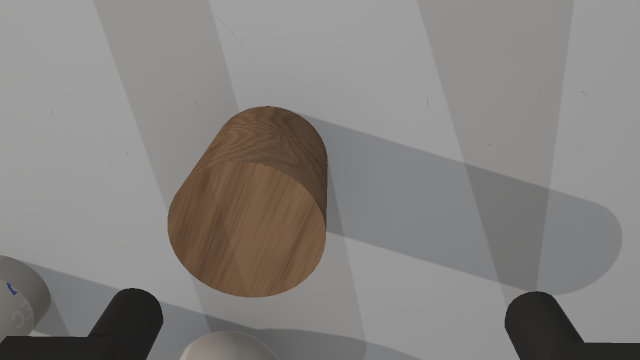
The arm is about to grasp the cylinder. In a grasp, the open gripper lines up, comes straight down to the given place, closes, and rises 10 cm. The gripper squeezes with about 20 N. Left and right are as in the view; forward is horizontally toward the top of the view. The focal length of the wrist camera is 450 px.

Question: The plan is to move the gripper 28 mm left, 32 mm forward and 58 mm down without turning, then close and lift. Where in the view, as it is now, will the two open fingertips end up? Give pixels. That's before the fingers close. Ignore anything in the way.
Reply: (127, 127) and (383, 127)

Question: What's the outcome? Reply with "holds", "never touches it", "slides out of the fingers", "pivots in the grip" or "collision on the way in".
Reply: slides out of the fingers
